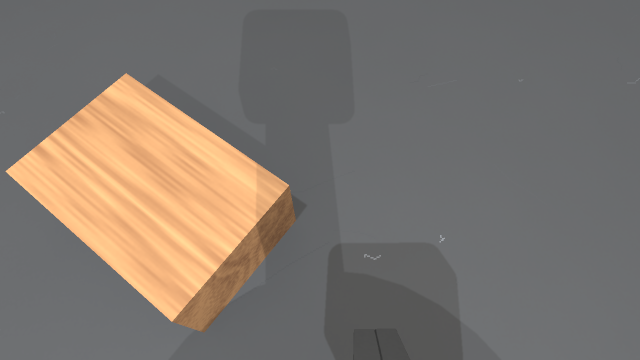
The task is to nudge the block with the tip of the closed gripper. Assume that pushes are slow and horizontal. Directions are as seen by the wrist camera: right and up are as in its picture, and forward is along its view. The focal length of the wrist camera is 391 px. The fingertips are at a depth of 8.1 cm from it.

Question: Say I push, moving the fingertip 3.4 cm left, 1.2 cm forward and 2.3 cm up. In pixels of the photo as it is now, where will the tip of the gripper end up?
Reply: (222, 238)

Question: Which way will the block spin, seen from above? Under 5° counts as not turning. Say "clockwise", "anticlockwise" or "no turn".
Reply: no turn
